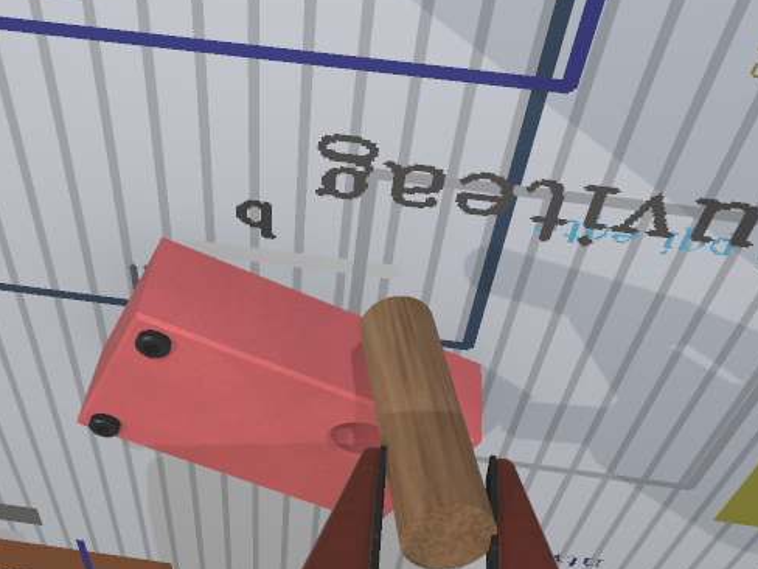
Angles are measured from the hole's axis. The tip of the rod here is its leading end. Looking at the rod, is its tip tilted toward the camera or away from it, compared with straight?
away
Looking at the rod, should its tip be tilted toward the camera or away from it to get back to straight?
toward
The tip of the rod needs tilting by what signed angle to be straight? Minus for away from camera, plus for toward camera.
+14.3°
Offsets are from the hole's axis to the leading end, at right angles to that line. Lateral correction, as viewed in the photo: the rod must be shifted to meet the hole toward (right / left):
Left
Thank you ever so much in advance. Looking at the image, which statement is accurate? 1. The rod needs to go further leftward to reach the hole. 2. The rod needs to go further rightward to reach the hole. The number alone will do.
1
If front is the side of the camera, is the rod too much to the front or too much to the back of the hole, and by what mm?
Too much to the front, 48 mm.
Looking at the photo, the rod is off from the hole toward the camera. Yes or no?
Yes
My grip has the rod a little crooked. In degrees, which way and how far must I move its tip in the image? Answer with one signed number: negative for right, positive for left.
-11.1°
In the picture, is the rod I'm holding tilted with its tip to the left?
Yes
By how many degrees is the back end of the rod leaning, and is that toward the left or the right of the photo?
11.1°, toward the right.
